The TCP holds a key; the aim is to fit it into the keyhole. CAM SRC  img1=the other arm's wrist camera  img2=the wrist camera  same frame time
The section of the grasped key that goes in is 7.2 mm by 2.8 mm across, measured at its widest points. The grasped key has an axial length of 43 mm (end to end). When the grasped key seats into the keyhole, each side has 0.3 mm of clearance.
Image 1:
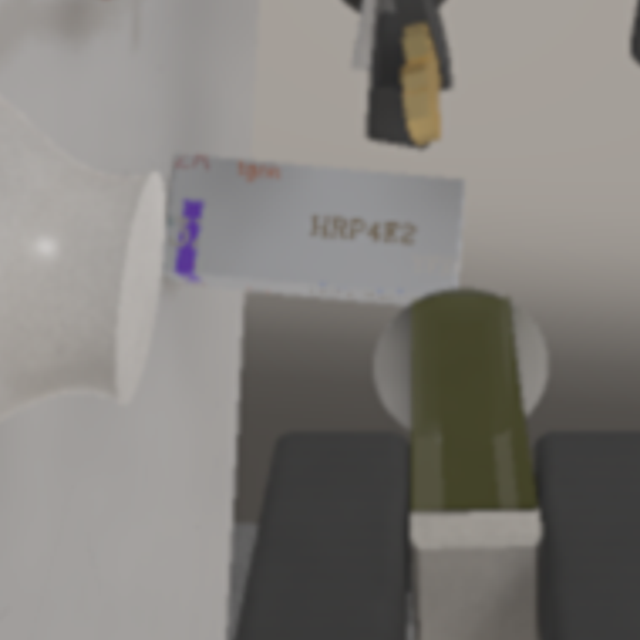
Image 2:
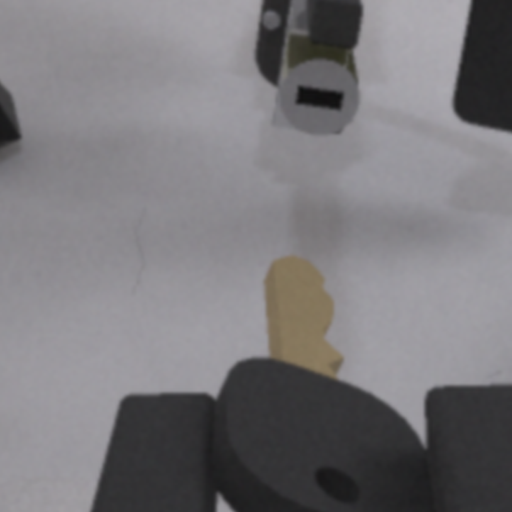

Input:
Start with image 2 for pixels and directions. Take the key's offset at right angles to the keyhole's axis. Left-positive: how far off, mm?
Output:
3.9 mm
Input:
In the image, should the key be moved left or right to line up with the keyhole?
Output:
Right
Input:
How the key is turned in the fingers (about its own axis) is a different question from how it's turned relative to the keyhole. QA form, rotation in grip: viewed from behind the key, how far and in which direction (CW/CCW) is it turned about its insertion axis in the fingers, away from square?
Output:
26° CW
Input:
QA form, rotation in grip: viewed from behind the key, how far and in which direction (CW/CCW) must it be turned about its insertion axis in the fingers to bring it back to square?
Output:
26° CCW
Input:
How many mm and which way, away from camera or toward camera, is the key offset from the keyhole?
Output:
1.8 mm away from the camera.
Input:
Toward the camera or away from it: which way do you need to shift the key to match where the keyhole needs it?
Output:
Toward
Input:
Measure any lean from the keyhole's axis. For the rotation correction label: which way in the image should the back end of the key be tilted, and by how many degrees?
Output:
Left, 4°
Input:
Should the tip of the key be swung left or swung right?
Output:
It should be swung right.
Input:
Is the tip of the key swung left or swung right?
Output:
It's swung left.
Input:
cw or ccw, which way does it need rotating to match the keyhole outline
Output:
ccw
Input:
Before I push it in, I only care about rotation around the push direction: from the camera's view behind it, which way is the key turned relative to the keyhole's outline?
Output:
Clockwise
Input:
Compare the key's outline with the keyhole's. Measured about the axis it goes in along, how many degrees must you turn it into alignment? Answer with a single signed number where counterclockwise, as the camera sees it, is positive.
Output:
+14 degrees
